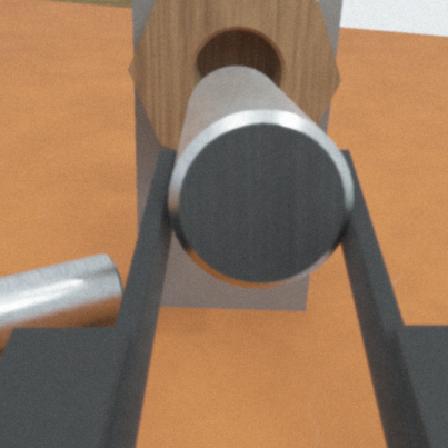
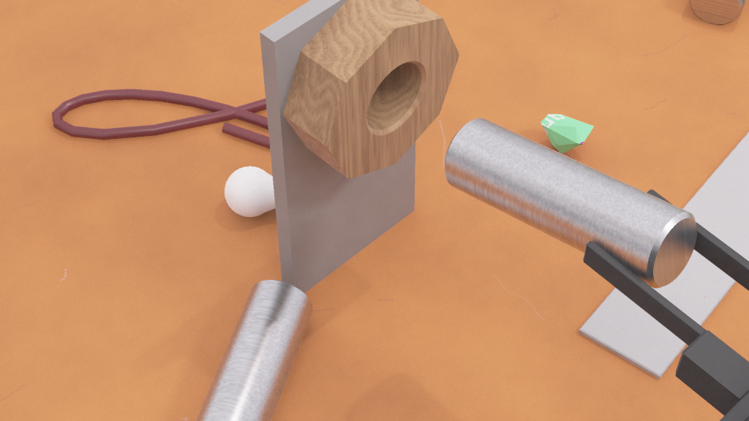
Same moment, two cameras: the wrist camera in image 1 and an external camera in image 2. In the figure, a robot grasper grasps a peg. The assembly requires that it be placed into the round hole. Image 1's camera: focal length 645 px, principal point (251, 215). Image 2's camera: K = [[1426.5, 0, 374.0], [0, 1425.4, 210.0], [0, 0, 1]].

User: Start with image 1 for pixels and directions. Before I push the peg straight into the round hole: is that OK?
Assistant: No. Swing the peg's tail end 2° left and 10° farther from the camera, pivoting on its leading end. Move the peg 1.0 mm right and 1.4 mm closer to the camera. Then slide it straight in.
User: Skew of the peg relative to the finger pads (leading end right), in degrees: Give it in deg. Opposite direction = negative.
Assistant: -3
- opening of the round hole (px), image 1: (238, 76)
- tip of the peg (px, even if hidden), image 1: (236, 115)
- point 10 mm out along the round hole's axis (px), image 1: (238, 83)
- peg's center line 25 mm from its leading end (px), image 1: (240, 129)
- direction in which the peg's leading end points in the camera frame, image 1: [-0.06, -0.29, 0.95]
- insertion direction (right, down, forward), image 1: [-0.03, -0.46, 0.89]
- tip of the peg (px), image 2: (467, 151)
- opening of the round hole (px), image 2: (396, 98)
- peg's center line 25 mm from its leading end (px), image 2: (516, 175)
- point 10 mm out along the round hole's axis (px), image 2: (414, 111)
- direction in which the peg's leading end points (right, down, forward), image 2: [-0.71, -0.38, 0.59]
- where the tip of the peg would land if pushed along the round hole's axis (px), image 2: (395, 102)
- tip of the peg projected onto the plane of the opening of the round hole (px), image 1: (235, 79)
